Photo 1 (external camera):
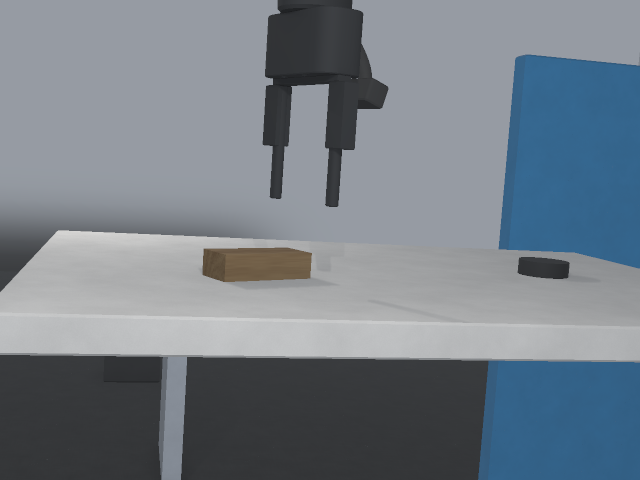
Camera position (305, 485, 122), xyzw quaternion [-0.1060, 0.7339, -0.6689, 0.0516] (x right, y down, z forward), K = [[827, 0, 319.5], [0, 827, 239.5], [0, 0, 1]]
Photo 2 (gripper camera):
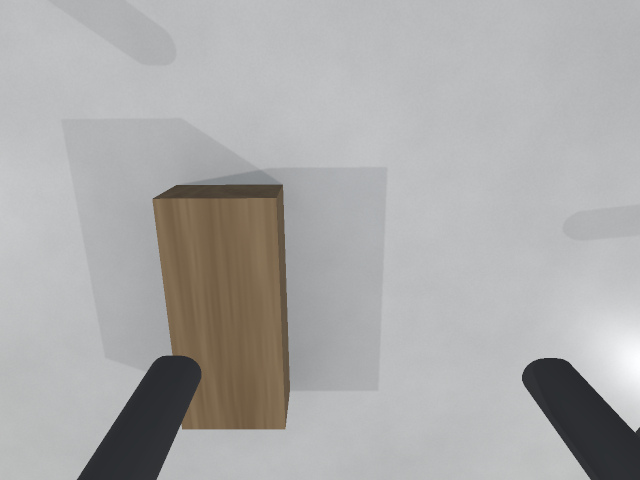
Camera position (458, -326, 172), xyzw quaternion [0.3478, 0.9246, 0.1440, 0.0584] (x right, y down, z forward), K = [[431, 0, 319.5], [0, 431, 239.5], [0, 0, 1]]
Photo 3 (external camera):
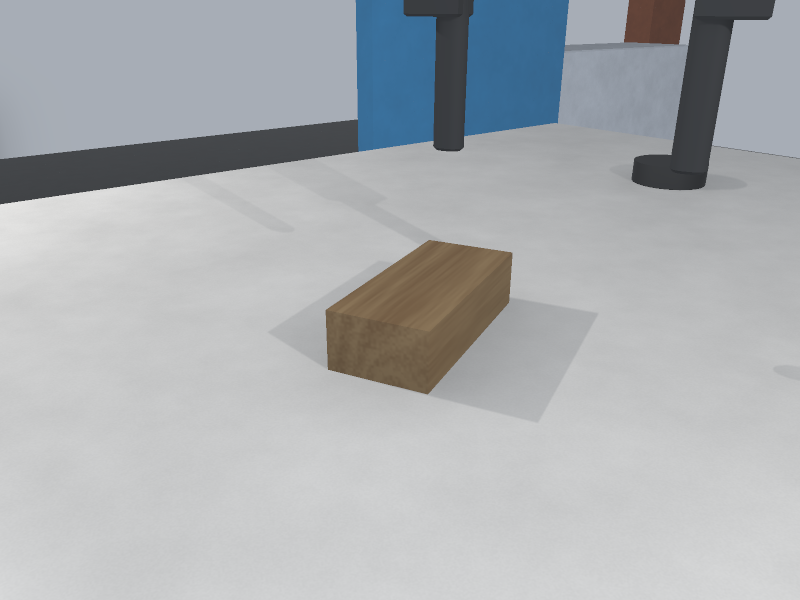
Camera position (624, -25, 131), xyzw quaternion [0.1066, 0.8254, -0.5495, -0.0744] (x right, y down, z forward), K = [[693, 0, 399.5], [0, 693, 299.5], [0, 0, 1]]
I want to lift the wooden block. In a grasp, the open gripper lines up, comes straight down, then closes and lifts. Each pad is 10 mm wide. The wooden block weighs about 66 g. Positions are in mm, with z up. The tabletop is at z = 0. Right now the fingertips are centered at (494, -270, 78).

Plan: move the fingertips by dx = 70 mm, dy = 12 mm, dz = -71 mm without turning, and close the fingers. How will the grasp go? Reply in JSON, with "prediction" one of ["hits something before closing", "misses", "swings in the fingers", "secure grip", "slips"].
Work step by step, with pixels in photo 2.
Open fingertips: (155, 381) and (334, 382)
Their height above the table: 7 mm
Way in: clear.
The fingers overlap it by 18 mm from their tips.
Width at the pads: 43 mm
Once gripped, the pads press on it head-on.
Weight: about 66 g
Center of mass: (231, 308), 40 mm horizontally from the middle of where it's gripped
The pads can hold that.
Answer: {"prediction": "secure grip"}

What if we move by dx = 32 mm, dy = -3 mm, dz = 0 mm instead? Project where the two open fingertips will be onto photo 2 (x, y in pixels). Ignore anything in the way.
(113, 428) and (414, 430)

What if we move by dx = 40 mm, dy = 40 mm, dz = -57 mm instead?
(241, 405) and (434, 407)

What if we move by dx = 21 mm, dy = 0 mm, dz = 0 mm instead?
(146, 415) and (451, 418)

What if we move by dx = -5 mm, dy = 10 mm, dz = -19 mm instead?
(254, 343) and (523, 345)

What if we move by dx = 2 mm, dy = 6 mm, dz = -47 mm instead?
(245, 306) and (468, 307)

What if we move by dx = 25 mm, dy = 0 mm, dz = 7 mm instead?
(127, 441) and (448, 444)

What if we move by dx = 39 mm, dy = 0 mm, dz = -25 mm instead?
(140, 392) and (385, 394)
